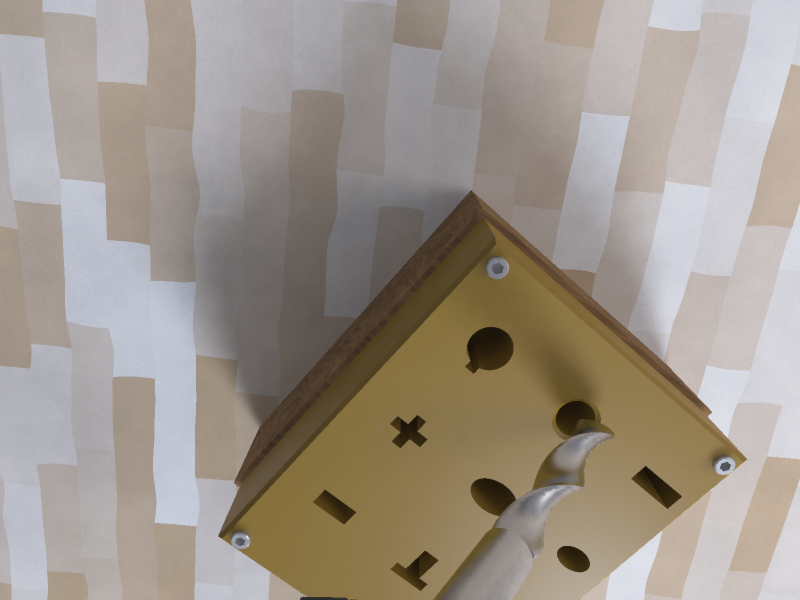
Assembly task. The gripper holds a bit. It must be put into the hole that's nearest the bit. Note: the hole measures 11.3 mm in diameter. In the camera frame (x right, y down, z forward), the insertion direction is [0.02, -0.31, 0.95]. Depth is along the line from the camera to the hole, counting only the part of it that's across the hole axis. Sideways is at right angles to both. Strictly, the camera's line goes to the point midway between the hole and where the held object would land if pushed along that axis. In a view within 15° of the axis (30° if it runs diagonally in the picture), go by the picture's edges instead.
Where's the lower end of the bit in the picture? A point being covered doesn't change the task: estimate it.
(595, 429)
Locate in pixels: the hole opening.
(576, 420)
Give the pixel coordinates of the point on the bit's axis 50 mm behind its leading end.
(524, 528)
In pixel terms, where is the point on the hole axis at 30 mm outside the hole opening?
(607, 482)
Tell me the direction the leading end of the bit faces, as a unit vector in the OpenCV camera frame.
[0.55, -0.26, 0.79]
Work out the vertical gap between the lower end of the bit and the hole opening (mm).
4 mm
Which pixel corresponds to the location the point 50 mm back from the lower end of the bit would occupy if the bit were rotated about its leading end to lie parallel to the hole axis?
(664, 553)
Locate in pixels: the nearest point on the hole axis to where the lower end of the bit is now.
(580, 428)
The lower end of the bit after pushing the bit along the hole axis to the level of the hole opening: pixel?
(590, 421)
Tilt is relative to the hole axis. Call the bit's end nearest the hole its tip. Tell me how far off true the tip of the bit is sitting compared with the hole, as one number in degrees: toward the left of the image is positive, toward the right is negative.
-28.0°
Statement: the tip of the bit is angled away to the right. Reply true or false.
true
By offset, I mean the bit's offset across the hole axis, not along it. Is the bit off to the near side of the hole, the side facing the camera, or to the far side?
far
